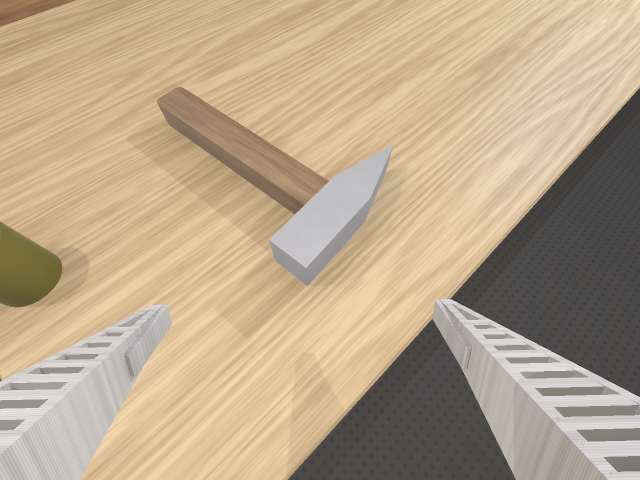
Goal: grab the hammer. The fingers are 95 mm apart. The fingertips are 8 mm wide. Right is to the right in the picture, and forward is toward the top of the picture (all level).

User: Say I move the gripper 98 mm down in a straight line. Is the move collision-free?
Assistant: No
